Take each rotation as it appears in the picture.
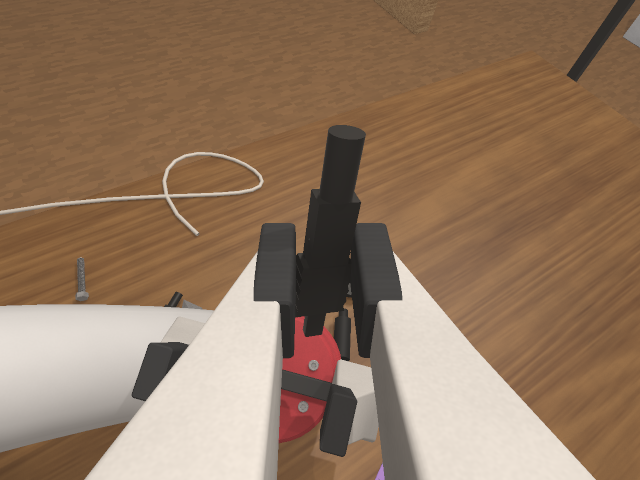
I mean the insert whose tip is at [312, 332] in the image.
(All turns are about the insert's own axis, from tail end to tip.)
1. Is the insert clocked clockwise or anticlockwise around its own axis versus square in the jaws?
anticlockwise
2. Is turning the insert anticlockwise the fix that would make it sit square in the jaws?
no
